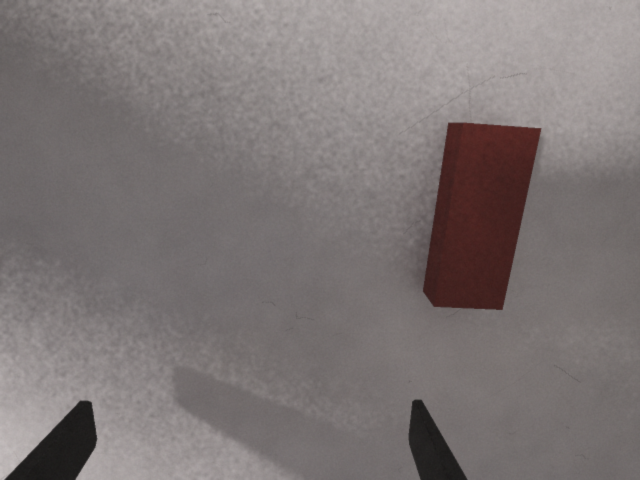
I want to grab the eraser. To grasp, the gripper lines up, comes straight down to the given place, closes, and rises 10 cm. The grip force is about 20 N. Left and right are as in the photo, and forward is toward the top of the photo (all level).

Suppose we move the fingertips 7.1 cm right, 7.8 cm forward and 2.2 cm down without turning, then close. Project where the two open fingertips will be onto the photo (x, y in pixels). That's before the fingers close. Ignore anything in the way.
(329, 146) and (630, 155)

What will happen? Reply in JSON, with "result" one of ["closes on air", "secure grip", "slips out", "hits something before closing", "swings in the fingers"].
{"result": "secure grip"}
